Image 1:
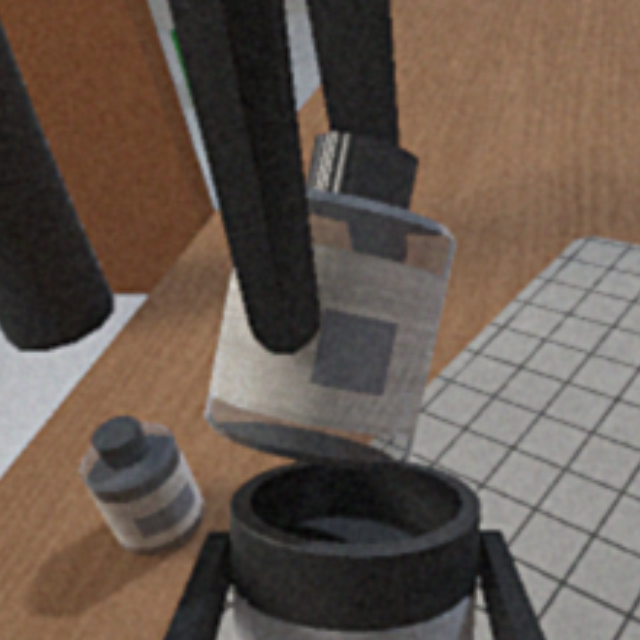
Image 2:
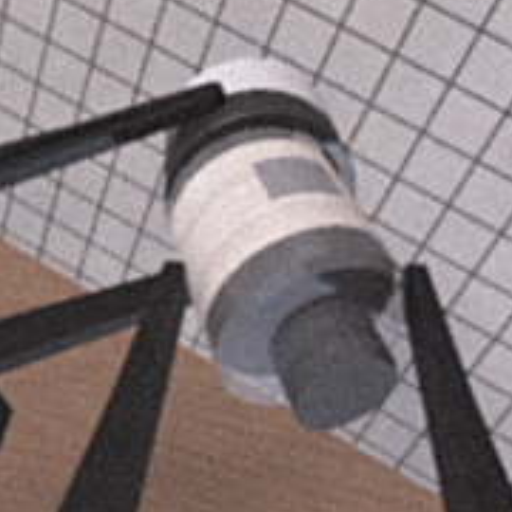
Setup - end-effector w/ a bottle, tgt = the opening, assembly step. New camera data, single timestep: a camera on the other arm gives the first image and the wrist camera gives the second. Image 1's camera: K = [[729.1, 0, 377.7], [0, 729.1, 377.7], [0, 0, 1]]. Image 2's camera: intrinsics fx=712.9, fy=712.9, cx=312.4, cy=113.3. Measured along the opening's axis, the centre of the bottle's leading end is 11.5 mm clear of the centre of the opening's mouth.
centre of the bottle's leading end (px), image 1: [307, 443]
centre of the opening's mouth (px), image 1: [356, 496]
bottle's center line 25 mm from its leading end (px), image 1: [332, 318]
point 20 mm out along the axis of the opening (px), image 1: [357, 401]
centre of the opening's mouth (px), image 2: [262, 199]
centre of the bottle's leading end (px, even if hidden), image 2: [249, 194]
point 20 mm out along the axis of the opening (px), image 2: [272, 244]
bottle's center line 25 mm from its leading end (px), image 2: [284, 265]
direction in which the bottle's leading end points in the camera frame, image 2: [-0.37, -0.52, 0.77]
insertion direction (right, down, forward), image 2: [-0.18, -0.43, 0.89]
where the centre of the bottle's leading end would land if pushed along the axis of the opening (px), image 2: [244, 171]
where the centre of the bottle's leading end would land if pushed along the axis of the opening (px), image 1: [307, 498]

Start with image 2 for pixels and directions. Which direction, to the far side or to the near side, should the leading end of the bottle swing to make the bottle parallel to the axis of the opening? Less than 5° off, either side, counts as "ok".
far side

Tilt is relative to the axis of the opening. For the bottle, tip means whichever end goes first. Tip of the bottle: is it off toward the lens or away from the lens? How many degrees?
Toward the lens, 9°

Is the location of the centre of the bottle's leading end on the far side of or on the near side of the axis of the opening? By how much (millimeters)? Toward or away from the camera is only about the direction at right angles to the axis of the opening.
9.4 mm to the near side

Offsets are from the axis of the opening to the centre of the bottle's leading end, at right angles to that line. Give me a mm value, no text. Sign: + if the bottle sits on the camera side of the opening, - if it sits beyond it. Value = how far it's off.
9.4

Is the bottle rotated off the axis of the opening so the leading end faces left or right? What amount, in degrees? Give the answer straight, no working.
11° left

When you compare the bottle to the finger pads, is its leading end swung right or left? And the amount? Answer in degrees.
21° left

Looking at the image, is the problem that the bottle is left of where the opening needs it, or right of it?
It's left of it.

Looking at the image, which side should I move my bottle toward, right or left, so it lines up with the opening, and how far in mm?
Right, 3.1 mm

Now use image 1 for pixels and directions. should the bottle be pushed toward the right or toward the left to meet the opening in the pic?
toward the right

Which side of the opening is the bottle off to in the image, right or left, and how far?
Left, 9.9 mm
